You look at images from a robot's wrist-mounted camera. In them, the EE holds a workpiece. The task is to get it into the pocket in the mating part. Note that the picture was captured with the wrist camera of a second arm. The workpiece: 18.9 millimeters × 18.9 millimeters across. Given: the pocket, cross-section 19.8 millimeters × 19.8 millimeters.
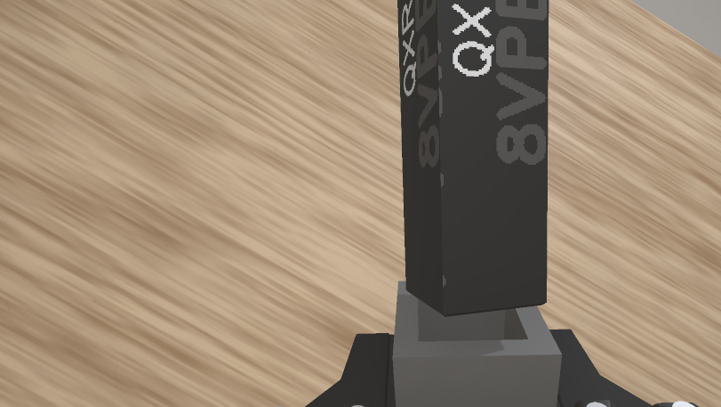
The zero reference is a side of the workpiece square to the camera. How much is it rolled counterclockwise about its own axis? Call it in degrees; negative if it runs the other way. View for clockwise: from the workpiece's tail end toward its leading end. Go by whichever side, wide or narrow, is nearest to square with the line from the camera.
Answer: 26

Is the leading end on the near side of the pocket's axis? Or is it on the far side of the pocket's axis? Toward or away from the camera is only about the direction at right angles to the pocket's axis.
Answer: near side

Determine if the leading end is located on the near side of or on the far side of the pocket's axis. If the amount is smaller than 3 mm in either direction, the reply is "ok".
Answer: near side

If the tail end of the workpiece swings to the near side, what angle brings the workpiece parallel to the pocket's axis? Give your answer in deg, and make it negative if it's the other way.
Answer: 15

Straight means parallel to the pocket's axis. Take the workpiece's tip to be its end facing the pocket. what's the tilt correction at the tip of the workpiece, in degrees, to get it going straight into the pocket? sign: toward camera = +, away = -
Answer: -15°

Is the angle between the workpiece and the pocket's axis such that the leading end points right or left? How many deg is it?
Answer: right, 1°

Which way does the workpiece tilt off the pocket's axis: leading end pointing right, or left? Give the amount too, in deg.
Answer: right, 1°

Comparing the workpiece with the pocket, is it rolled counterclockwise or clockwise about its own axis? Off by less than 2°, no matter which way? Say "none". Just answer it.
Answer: counterclockwise
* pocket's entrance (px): [466, 311]
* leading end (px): [470, 298]
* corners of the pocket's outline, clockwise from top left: [417, 289], [506, 287], [528, 339], [418, 341]
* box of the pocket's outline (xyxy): [417, 287, 528, 341]
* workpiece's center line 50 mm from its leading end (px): [467, 13]
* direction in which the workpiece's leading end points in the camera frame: [0.03, 0.99, 0.11]
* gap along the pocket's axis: 6.4 mm
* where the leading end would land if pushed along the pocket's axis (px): [470, 328]
